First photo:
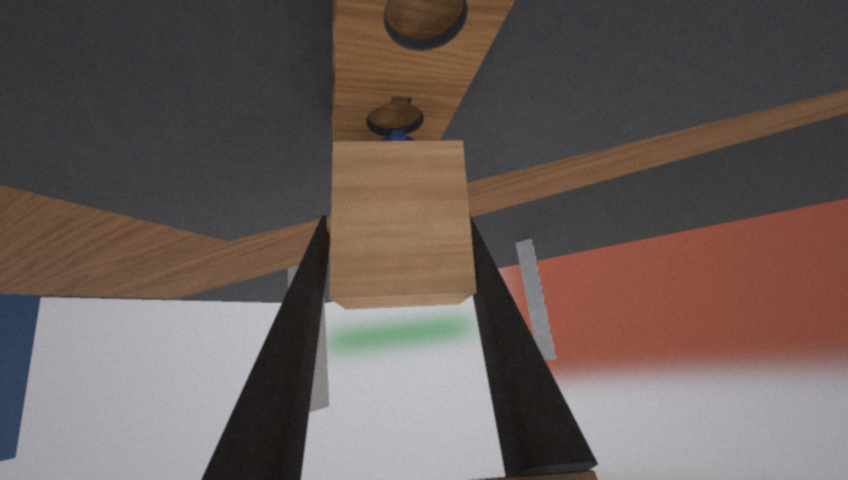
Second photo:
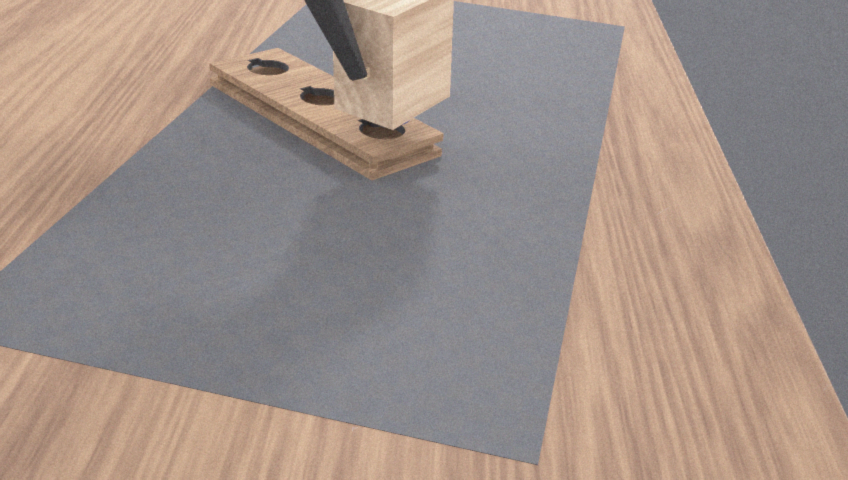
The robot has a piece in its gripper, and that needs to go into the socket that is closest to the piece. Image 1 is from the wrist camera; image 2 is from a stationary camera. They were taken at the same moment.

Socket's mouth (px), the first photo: [395, 121]
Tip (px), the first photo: [398, 146]
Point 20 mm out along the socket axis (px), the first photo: [399, 158]
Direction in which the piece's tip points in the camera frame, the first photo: [-0.05, -0.96, 0.28]
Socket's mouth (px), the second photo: [382, 129]
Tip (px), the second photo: [393, 118]
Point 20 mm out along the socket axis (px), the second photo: [384, 98]
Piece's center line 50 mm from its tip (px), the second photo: [393, 38]
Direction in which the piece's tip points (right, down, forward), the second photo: [-0.02, 0.83, 0.55]
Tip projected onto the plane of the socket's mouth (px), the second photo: [392, 132]
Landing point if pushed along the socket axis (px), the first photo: [396, 129]

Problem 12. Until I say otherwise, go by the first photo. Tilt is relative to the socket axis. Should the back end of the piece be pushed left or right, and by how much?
Right, 4°

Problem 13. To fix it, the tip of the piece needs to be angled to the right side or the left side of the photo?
It needs to be angled to the left side.

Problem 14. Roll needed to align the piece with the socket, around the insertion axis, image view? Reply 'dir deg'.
cw 11

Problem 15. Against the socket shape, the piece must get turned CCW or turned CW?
CW

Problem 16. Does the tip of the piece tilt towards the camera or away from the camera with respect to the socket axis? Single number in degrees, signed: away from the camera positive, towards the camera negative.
1

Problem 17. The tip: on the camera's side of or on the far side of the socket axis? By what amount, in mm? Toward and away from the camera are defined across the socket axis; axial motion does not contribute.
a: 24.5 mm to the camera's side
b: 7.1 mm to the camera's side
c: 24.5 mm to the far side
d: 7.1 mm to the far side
d
